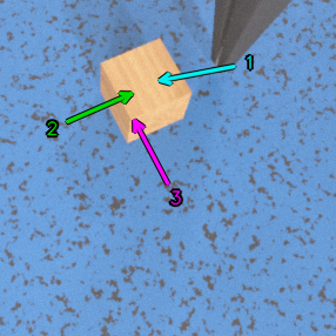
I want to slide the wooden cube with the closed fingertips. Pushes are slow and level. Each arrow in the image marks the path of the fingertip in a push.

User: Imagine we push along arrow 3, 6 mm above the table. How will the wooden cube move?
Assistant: It slides, and turns clockwise by about 15° (seen from above).
